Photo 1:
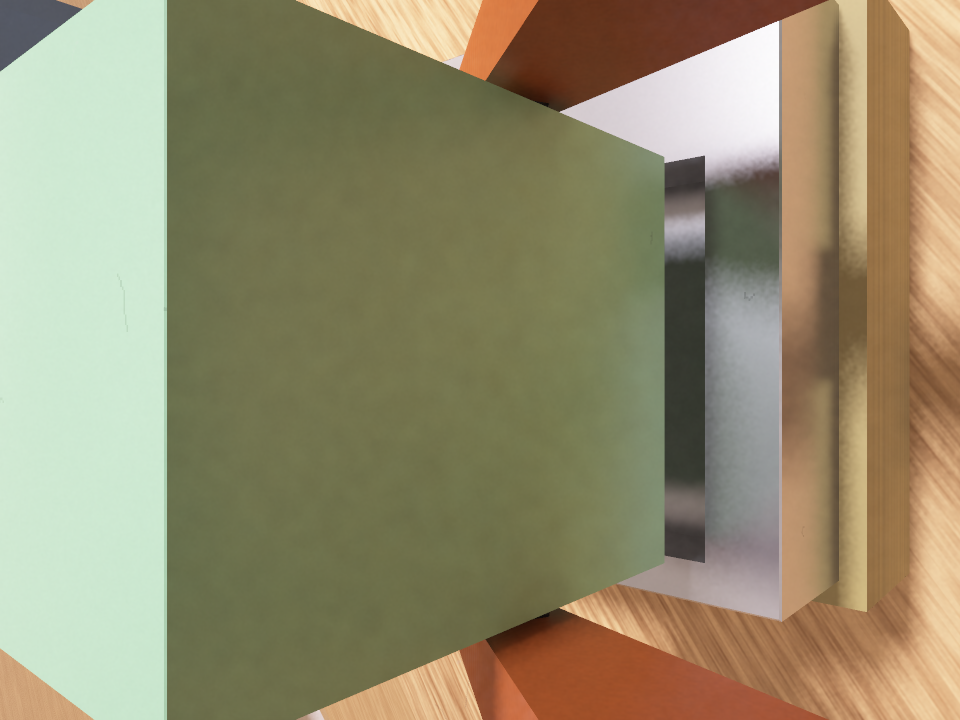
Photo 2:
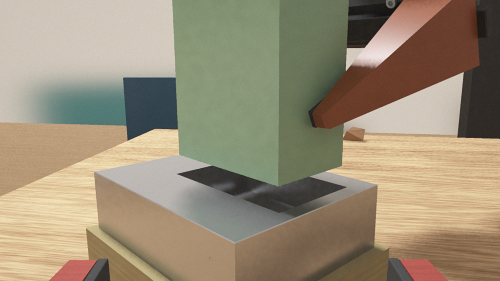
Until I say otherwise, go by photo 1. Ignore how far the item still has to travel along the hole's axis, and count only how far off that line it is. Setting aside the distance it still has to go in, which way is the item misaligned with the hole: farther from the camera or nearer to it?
Farther
